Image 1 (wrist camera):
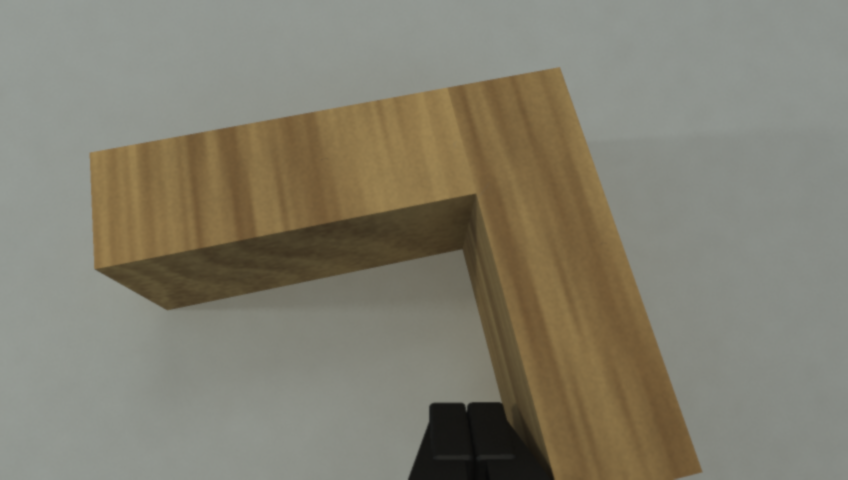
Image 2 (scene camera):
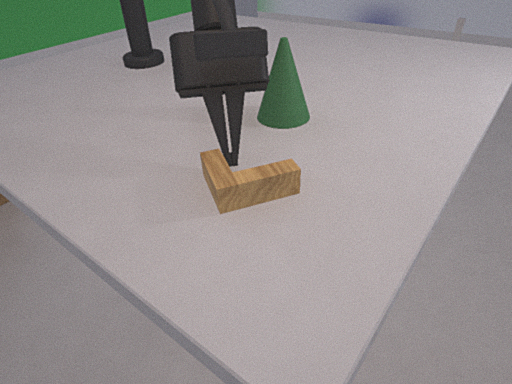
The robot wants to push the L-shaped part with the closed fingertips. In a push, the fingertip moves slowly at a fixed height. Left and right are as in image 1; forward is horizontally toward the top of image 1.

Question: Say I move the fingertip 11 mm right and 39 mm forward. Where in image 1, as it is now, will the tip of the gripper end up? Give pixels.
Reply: [511, 249]

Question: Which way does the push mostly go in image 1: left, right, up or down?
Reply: up

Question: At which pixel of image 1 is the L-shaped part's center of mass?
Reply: [425, 246]

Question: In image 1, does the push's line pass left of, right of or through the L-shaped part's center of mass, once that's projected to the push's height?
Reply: Right of it

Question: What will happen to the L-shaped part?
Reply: It slides, and turns counterclockwise by about 25° (seen from above).

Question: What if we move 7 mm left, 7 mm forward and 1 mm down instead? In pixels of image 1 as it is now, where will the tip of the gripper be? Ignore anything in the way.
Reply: [428, 403]
